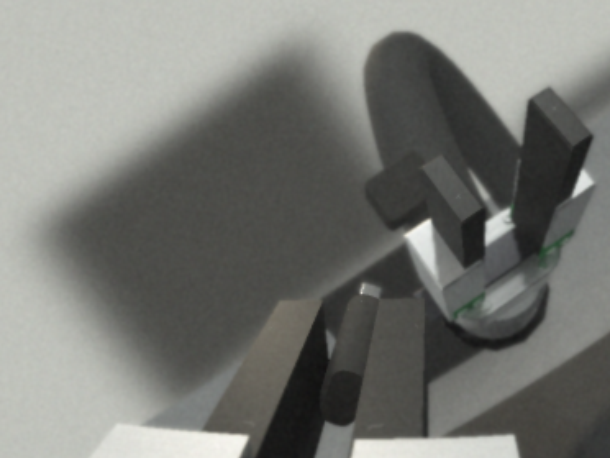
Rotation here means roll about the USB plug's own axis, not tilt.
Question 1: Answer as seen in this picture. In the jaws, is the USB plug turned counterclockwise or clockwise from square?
Clockwise
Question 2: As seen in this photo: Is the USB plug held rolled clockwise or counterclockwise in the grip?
Clockwise
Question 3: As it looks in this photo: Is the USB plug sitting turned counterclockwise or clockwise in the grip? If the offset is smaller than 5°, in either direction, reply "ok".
Clockwise
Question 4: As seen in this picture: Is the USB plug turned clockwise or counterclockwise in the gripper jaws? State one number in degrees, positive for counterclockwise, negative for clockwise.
-19
